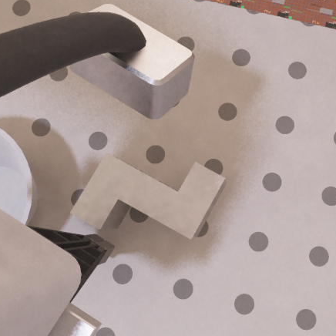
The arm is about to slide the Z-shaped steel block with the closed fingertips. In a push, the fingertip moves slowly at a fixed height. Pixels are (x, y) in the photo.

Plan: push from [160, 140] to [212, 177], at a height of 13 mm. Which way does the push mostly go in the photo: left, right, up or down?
right

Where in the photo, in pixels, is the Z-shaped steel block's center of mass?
[154, 196]

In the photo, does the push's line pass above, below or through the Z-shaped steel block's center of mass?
Above it

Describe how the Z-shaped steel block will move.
It slides, and turns clockwise by about 20° (seen from above).
